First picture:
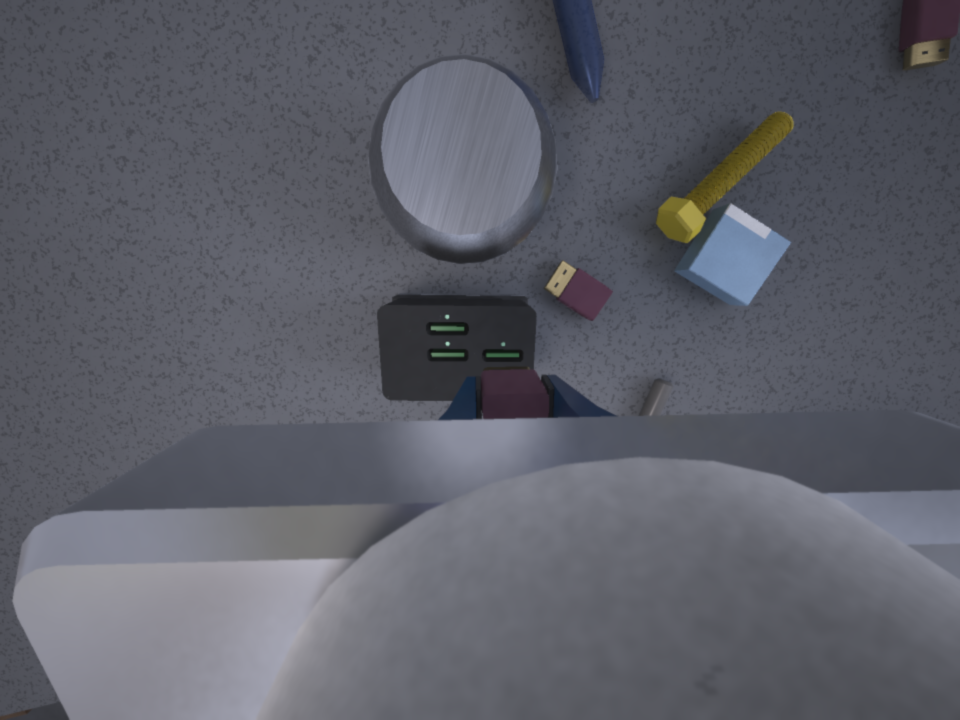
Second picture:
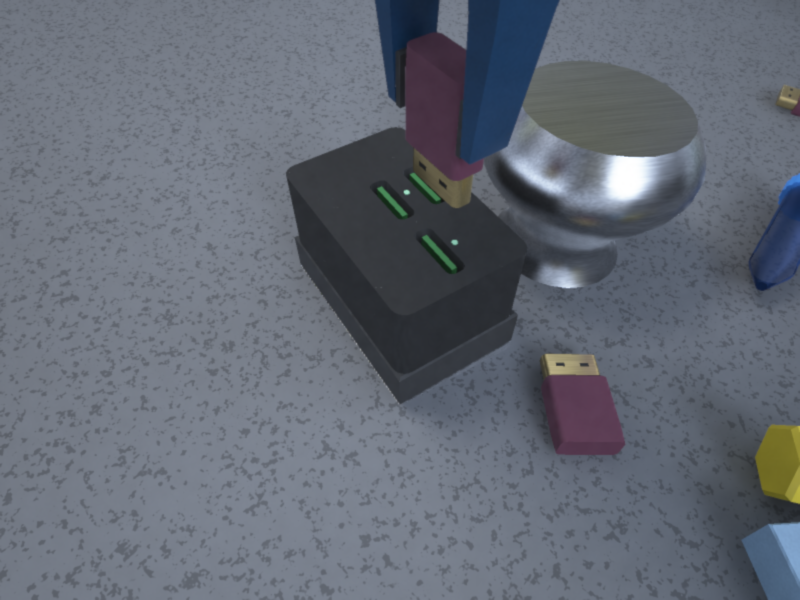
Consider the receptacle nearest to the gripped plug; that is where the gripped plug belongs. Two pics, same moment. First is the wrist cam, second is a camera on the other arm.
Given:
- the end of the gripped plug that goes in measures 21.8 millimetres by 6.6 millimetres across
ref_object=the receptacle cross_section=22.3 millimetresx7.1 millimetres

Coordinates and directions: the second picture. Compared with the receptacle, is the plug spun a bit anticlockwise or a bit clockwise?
anticlockwise
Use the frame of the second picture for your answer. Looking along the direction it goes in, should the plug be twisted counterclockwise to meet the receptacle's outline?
No.
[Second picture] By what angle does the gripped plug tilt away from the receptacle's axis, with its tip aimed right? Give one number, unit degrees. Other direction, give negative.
0
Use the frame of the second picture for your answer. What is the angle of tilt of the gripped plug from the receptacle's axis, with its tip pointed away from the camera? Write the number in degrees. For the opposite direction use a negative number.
0
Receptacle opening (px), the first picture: [502, 355]
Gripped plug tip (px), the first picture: [506, 373]
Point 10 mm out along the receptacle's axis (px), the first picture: [504, 360]
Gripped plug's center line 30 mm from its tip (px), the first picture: [513, 398]
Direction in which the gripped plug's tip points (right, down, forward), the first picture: [-0.01, -0.27, 0.96]
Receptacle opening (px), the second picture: [439, 250]
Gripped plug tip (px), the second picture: [440, 184]
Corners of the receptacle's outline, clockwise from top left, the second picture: [411, 234], [428, 226], [467, 267], [450, 276]
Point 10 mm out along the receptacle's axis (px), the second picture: [440, 228]
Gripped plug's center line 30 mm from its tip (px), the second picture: [447, 90]
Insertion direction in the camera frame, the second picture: [0.01, 0.60, 0.80]
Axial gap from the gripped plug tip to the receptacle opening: 28.1 mm
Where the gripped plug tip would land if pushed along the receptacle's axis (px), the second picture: [436, 250]
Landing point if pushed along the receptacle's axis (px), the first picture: [502, 357]
